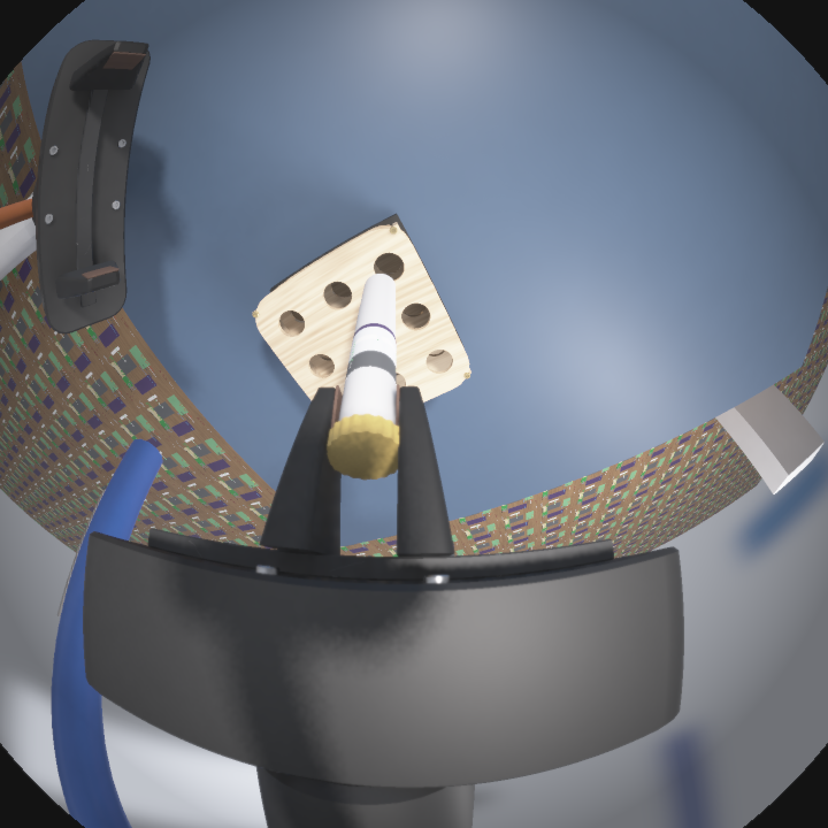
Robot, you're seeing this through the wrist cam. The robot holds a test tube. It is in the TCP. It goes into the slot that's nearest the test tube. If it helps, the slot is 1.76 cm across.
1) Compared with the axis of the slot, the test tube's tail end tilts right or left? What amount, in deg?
left, 0.9°
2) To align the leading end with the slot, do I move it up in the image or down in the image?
up
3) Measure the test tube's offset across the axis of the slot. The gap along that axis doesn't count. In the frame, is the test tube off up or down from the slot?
down
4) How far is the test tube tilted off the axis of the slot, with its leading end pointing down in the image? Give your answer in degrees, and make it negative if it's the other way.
-9.3
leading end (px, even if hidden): [380, 287]
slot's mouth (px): [388, 267]
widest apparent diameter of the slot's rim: 31 px
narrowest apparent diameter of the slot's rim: 29 px
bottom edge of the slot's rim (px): [389, 282]
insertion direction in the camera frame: [-0.06, -0.58, 0.81]
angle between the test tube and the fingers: 18.0°
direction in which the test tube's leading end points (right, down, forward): [-0.05, -0.70, 0.71]
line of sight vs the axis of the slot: 9.8°
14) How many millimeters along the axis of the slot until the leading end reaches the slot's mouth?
Hard to tell when looking along the axis: about 15 to 35 mm. A side view would settle it.
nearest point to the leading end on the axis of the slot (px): [388, 274]
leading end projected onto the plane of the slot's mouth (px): [381, 279]
